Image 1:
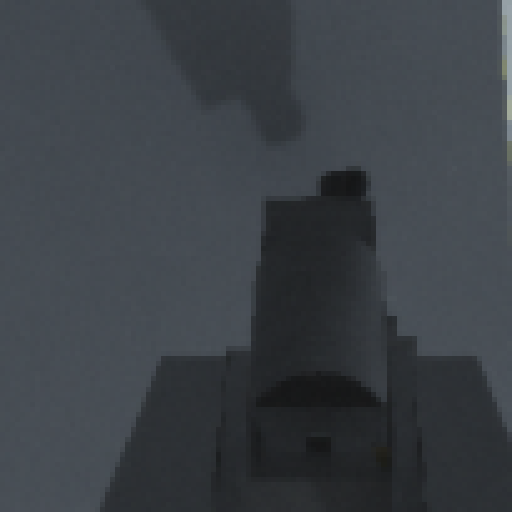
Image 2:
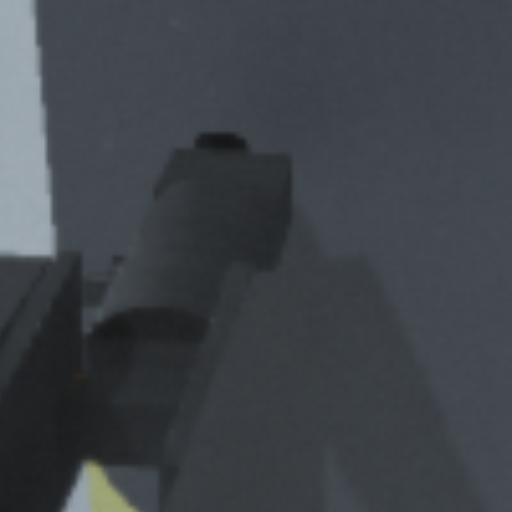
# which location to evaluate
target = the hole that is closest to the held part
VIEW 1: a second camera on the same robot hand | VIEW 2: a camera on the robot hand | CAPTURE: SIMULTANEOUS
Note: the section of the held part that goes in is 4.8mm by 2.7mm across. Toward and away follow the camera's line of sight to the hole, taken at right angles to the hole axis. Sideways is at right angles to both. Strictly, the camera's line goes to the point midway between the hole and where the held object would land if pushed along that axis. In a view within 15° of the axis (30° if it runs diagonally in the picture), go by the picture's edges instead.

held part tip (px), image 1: (319, 209)
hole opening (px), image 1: (344, 185)
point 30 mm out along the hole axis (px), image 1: (414, 303)
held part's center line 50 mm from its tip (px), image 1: (319, 464)
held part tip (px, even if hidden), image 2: (240, 166)
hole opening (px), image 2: (221, 149)
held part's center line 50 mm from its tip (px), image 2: (149, 394)
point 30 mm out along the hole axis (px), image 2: (100, 264)
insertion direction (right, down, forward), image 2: [0.20, -0.40, 0.89]
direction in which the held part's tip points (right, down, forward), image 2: [0.01, -0.40, 0.92]
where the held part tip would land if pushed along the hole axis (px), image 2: (257, 150)
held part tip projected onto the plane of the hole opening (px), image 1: (310, 192)
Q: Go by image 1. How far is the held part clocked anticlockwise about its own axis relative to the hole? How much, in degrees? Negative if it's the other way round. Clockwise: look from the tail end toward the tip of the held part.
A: -3
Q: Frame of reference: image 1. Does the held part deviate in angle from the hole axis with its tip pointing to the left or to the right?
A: right
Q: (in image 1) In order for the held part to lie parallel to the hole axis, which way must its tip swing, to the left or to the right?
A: left
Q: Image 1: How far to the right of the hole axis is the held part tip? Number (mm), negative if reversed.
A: -3.3
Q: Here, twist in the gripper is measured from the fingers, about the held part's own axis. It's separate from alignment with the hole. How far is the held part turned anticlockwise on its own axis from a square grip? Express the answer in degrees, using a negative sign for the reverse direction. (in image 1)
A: 0
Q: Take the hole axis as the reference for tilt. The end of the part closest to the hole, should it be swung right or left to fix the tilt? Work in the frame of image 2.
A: It should be swung right.
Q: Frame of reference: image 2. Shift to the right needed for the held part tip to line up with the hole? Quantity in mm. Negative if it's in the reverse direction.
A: -3.5
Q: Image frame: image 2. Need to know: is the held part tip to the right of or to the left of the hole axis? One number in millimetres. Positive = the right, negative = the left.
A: 3.5
